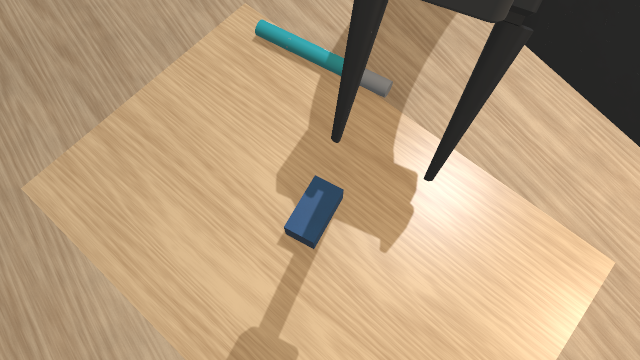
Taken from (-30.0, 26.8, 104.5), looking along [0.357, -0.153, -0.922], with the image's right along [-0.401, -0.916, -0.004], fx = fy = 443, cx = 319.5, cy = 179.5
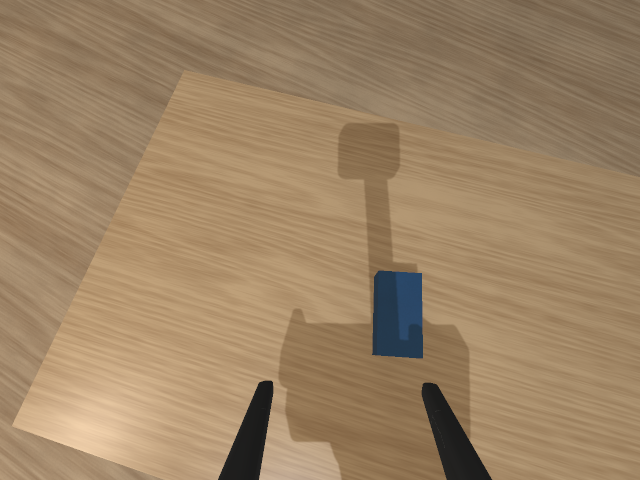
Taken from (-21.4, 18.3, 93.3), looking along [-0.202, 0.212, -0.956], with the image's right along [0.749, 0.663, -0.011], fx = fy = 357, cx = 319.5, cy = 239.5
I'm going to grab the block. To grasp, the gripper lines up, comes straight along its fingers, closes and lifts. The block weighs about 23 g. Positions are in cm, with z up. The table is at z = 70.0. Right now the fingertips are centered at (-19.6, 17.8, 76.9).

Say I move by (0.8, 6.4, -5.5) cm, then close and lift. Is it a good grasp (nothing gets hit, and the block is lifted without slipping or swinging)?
Yes.

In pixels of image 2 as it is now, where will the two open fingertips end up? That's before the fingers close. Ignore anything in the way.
(368, 302) and (473, 303)

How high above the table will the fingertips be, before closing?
1.5 cm

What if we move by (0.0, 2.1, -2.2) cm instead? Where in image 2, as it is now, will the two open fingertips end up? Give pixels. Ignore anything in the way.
(308, 348) and (436, 349)

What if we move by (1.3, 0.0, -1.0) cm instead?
(296, 404) and (439, 406)

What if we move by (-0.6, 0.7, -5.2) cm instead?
(287, 359) and (397, 361)

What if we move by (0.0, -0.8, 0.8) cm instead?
(257, 404) and (415, 406)
